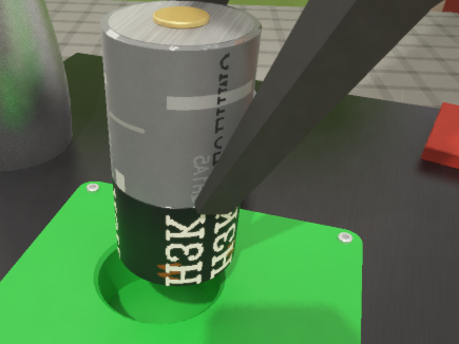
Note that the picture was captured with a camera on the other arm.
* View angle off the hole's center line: 46 deg
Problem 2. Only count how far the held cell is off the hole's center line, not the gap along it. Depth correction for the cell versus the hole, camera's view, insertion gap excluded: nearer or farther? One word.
nearer
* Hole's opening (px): (159,272)
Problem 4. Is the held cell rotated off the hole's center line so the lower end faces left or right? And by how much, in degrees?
0 deg
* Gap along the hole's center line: 9.1 mm
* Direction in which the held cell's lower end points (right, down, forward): [-0.01, 0.78, 0.63]
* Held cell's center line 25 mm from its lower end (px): (177,169)
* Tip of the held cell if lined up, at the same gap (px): (159,249)
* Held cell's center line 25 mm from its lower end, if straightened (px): (177,169)
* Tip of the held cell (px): (176,245)
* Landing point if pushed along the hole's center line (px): (175,268)
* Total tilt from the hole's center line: 0 deg
